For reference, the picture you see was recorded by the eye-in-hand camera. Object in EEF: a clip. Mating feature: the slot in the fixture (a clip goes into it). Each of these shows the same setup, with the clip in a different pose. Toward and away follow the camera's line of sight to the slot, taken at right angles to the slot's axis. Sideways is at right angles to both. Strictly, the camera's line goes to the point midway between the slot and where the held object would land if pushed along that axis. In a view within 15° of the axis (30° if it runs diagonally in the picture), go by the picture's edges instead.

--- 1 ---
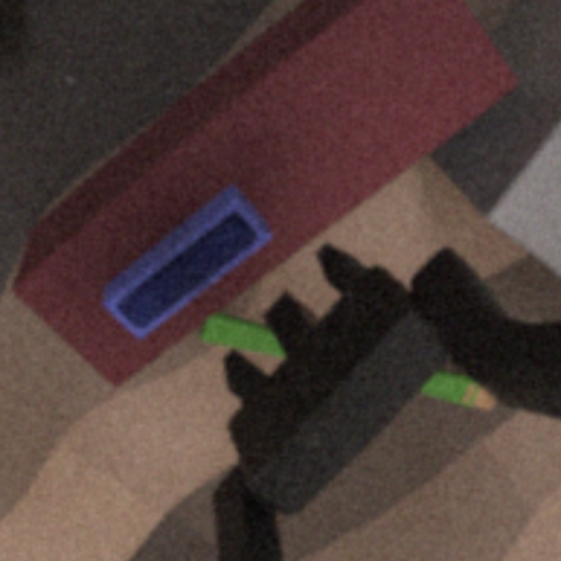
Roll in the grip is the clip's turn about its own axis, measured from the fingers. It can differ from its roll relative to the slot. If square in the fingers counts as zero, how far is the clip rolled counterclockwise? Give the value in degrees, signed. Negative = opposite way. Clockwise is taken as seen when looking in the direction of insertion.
-4
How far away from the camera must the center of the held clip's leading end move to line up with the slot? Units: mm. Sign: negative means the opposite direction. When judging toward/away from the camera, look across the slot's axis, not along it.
0.0

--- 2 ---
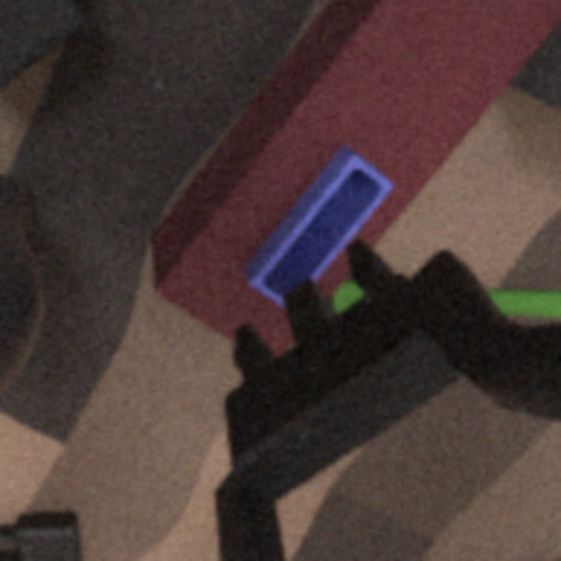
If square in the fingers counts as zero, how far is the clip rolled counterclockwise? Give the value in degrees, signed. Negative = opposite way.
-13

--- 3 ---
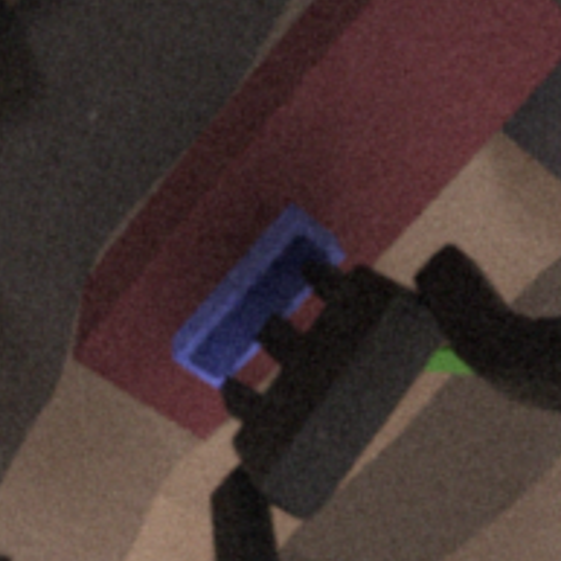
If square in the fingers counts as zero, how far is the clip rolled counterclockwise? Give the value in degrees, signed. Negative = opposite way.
0
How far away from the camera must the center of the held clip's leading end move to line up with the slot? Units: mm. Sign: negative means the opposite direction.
-2.6

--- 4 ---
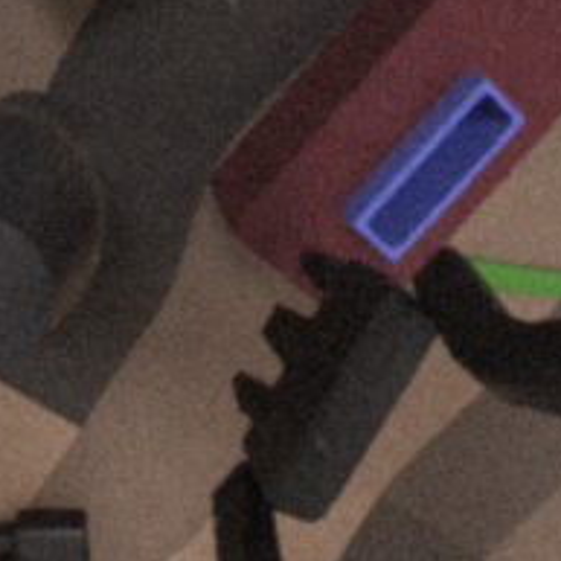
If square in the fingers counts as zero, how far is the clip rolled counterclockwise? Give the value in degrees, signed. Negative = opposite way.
8
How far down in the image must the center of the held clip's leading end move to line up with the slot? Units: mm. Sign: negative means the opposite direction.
-23.9

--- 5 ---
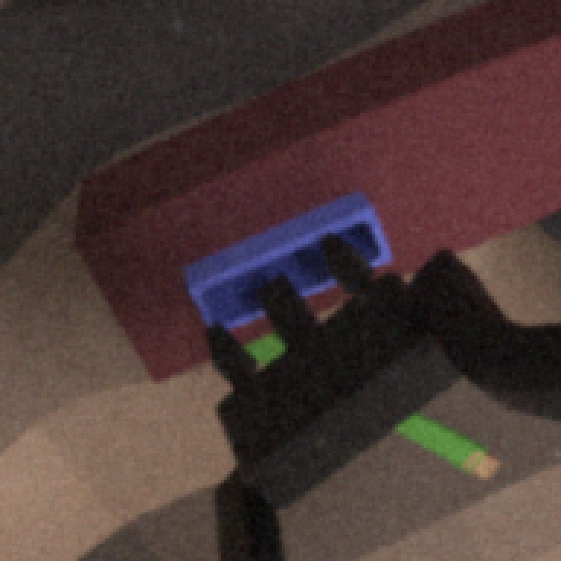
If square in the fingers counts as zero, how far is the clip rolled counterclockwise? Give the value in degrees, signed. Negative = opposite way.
-15
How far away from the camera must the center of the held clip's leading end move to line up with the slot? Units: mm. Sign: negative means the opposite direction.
-0.9

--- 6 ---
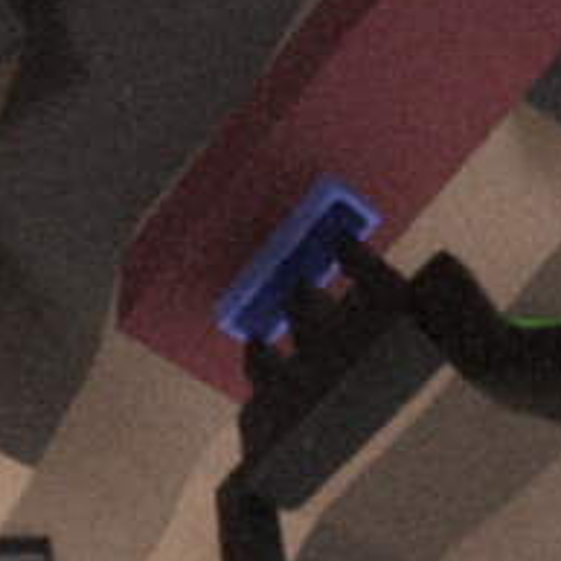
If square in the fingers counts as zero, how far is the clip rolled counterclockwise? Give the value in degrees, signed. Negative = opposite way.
0
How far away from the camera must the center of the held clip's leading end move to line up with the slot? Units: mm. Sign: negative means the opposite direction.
0.0

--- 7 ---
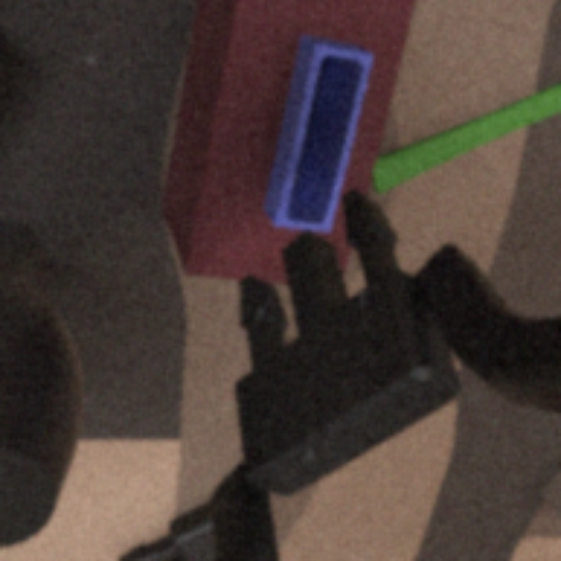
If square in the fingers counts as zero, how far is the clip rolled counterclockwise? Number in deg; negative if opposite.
1
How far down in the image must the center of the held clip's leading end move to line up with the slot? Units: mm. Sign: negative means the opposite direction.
-10.6

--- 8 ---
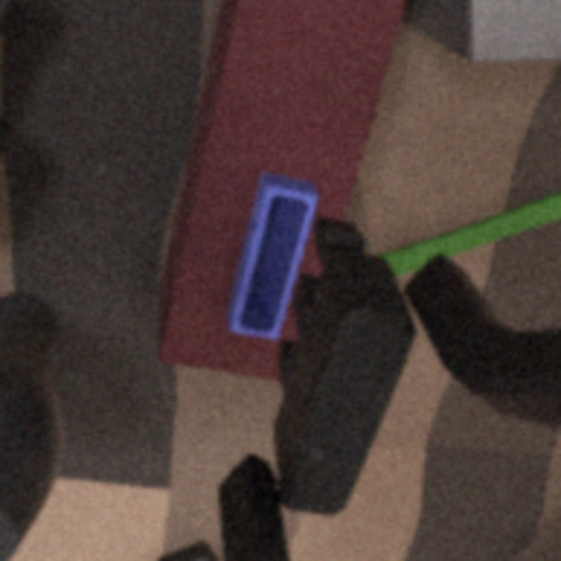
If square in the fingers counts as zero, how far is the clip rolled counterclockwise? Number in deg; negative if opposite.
25
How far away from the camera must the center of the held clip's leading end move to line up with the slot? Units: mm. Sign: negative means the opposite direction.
8.5
